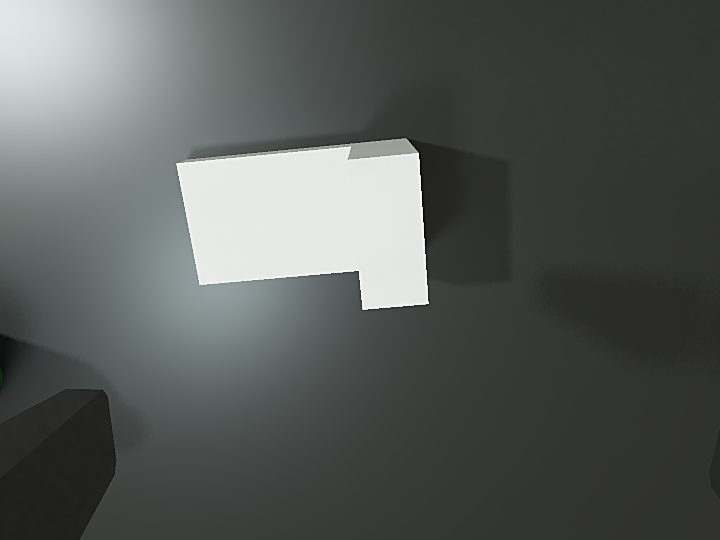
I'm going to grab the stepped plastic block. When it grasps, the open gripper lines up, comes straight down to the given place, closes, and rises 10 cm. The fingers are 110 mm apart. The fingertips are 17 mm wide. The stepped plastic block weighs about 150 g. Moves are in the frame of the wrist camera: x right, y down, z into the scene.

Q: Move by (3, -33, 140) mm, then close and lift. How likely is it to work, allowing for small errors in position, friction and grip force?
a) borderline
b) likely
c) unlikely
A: b

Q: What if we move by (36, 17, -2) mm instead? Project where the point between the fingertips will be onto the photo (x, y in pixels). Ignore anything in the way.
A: (617, 531)
